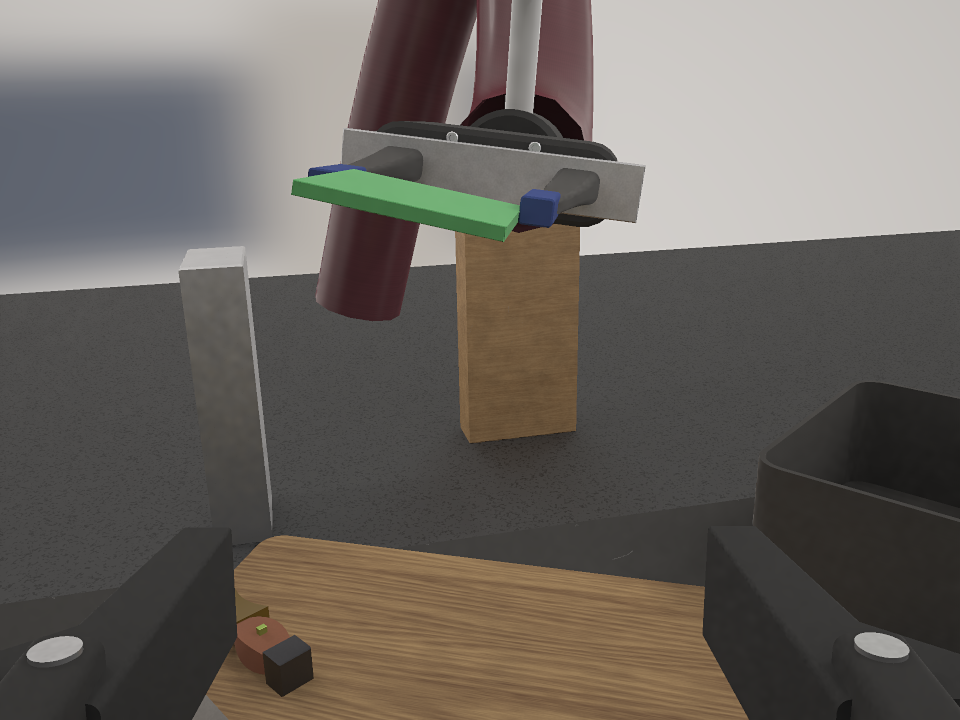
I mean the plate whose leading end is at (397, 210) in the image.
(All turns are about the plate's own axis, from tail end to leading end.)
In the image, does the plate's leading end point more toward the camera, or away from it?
Toward

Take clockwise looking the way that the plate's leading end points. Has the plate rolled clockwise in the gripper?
No
